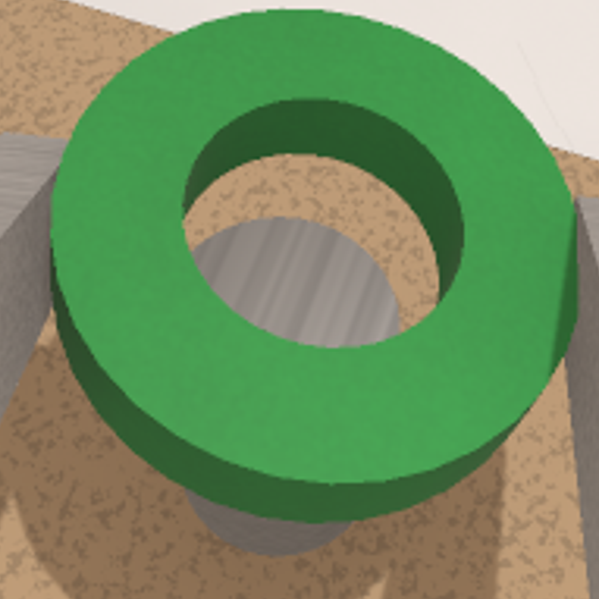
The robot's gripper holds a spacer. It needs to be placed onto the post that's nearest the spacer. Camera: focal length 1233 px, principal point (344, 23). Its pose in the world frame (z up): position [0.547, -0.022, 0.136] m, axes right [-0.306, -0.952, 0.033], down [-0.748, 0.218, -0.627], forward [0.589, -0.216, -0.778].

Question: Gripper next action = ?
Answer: Swing the spacer's upper end 9° left, pivoting on its leading end. Move the spacer 0.0027 m left and 0.0027 m toward the camera. Then slide it straight on.
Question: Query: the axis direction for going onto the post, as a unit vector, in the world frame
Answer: [0.00, 0.00, -1.00]
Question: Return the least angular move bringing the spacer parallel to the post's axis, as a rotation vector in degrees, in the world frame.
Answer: [-8, 2, 0]
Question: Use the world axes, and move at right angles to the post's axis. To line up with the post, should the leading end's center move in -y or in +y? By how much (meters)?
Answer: +y, 0.0033 m
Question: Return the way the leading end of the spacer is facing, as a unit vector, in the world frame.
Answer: [0.03, 0.15, -0.99]
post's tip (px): (277, 324)
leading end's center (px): (308, 266)
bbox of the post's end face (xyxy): [153, 217, 399, 447]
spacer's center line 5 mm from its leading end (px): (318, 237)
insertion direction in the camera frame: [-0.03, 0.63, 0.78]
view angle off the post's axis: 25°
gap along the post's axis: 0.0056 m
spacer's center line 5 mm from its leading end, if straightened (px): (309, 237)
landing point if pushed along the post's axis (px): (307, 296)
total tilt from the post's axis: 9°
